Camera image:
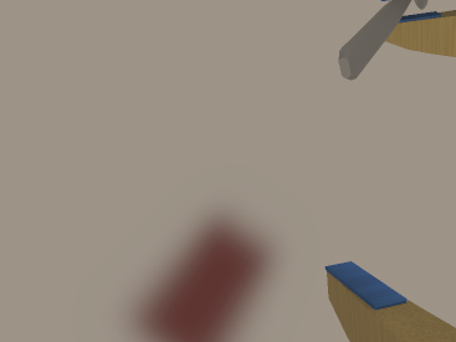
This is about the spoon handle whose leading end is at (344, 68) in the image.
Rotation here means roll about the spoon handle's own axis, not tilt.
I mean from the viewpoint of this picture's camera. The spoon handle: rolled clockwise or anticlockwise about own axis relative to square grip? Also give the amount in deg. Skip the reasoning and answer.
Anticlockwise, 8°
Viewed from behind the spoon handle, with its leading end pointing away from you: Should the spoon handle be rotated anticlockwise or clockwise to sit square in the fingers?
Anticlockwise
